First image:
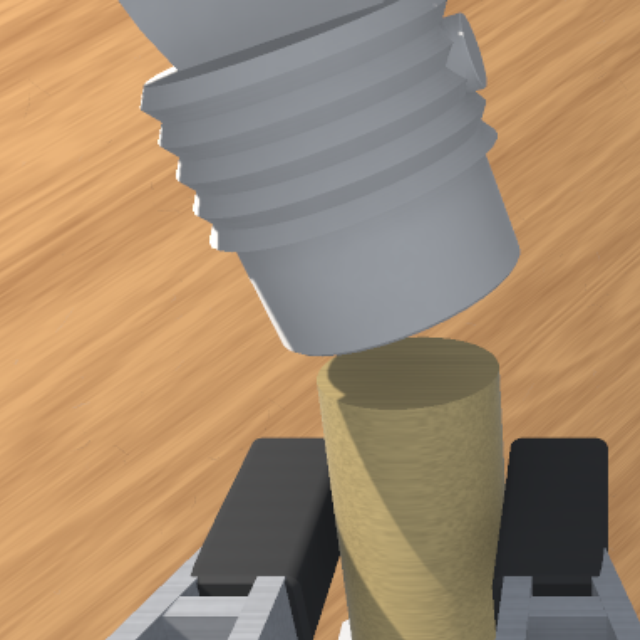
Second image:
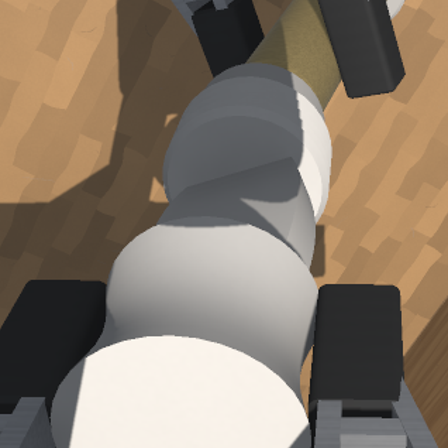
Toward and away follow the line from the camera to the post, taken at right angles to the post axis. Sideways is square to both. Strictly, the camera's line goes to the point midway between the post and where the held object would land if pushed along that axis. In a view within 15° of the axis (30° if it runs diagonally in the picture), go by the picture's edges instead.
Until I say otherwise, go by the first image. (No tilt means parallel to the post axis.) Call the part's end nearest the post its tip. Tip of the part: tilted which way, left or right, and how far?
17° to the right

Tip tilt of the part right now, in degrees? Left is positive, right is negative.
-17°
